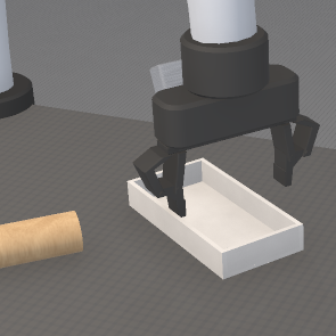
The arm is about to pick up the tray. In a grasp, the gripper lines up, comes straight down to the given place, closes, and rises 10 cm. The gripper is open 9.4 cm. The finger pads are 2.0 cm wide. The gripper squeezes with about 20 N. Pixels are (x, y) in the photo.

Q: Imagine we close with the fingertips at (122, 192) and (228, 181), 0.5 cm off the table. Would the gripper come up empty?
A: Yes
